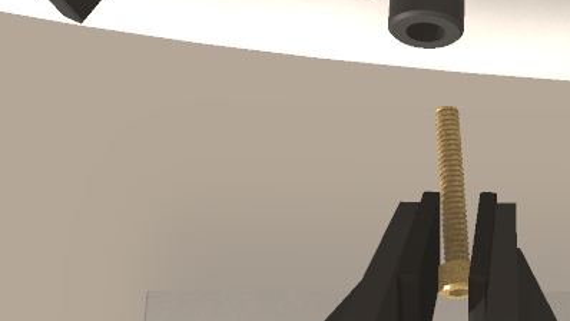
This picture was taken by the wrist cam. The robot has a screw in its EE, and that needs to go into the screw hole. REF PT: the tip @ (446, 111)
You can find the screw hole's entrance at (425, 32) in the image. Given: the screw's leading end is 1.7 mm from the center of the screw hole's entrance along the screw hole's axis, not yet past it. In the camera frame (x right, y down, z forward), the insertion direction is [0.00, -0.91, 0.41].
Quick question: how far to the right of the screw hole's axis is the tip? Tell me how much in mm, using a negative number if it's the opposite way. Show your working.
Tip at (446, 111), screw hole at (425, 32)
Gap along the axis ≈ 1.7 mm
Pushed straight in, it lands at (447, 98)
Its miss has a component of 24.7 px to the right
Scale that way ≈ 8.7 px/mm
Offset = 24.7 / 8.7 = 2.8 mm
=> 2.8

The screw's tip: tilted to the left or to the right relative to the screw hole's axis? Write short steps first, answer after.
Tip at (446, 111)
20 mm back along its center line: (457, 265)
If it were straight, that would be at (439, 270)
The difference has a component of 17.3 px to the right
At about 8.82 px/mm, that's 17.3 / 8.82 = 2.0 mm
Its rear end leans asin(2.0 / 20) = 6° that way, so its tip points to the left
=> left

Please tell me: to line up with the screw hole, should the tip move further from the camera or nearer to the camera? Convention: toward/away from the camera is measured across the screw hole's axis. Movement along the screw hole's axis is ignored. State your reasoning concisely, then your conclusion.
Tip at (446, 111), screw hole at (425, 32)
Gap along the axis ≈ 1.7 mm
Pushed straight in, it lands at (447, 98)
Its miss has a component of 64.8 px further from the camera
Scale that way ≈ 3.93 px/mm
Offset = 64.8 / 3.93 = 16.5 mm
=> nearer

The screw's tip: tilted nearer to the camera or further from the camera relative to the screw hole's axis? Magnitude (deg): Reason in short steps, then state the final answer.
If it were straight, the screw would be seen about 65° from end-on
It's seen about 61° from end-on
Its rear end leans 65 - 61 = 4° nearer to the camera, so its tip points further from the camera
=> further, 4 degrees
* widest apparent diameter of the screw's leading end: 25 px
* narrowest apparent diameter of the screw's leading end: 12 px
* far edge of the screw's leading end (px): (446, 117)
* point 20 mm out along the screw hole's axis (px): (416, 206)
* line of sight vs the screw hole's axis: 61 degrees
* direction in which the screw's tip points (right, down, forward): [-0.10, -0.88, 0.47]
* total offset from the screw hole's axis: 16.7 mm
